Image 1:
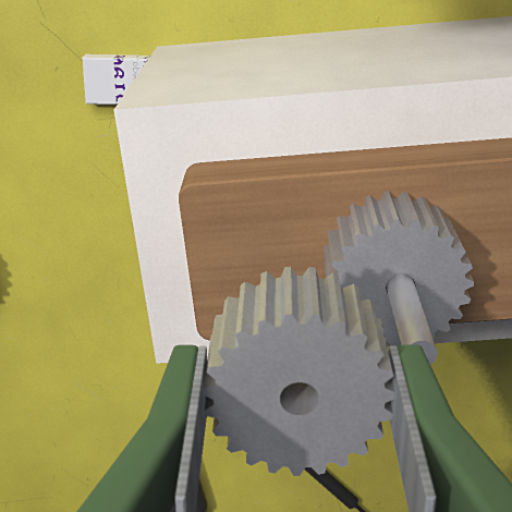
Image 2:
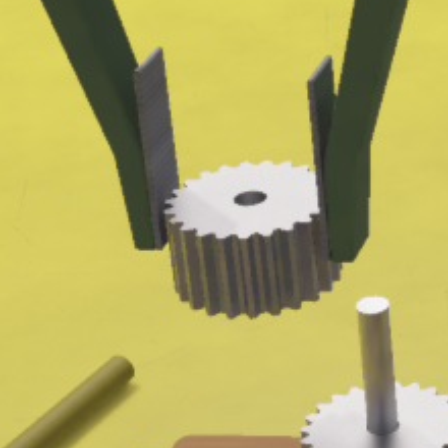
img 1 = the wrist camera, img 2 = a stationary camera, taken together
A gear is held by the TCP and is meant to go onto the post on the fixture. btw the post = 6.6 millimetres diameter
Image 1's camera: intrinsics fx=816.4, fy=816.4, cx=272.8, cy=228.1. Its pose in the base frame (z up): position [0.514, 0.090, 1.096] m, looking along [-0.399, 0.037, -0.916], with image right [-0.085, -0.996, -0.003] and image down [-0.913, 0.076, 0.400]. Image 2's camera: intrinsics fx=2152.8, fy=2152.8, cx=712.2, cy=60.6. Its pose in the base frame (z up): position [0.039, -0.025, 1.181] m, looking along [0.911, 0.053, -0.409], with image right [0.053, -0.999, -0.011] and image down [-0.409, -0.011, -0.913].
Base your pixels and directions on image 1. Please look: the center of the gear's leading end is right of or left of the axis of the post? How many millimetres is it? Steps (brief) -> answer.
Leading end at (297, 344), post at (420, 354)
Gap along the axis ≈ 2.6 mm
Pushed straight on, it lands at (297, 337)
Its miss has a component of 119.0 px left
Scale that way ≈ 4.91 px/mm
Offset = 119.0 / 4.91 = 24.2 mm
Final answer: 24.2 mm left
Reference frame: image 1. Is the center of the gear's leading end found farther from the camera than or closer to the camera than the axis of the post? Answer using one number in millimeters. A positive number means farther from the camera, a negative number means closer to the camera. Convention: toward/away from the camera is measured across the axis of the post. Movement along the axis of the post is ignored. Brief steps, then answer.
Image 1: leading end at (297, 344), post at (420, 354)
Image 2: leading end at (259, 277), post at (372, 304)
Let g be the gap along the axis, d the offset away from image 1's camera, and s the offset to the right in image 1
s ≈ -24.2 mm
In image 1 it looks -8.3 mm out along the axis: 0.55 g + 0.83 d + 0.11 s = -8.3
In image 2 it looks 8.2 mm out along the axis: 0.87 g - 0.5 d - 0.07 s = 8.2
Solving: g = 2.6 mm, d = -8.5 mm
Final answer: -8.5
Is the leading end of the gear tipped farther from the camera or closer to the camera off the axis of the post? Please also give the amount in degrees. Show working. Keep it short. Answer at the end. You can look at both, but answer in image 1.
Leading end at (297, 344)
10 mm back along its center line: (298, 372)
If it were straight, that would be at (298, 372)
The difference has a component of 0.2 px closer to the camera
At about 4.49 px/mm, that's 0.2 / 4.49 = 0.0 mm
Its tail end leans asin(0.0 / 10) = 0° that way
Final answer: 0 degrees
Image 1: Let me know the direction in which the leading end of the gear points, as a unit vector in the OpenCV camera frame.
[0.01, -0.40, 0.92]
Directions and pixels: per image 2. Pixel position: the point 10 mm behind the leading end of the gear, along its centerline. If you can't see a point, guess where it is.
(254, 235)
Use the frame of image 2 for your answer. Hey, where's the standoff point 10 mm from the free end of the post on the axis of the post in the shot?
(368, 262)
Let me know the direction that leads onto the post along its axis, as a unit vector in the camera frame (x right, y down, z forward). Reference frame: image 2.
[0.01, 0.91, 0.41]
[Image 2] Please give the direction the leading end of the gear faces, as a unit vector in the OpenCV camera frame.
[0.02, 0.91, 0.40]
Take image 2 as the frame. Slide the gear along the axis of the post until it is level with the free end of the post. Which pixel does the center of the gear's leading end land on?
(260, 287)
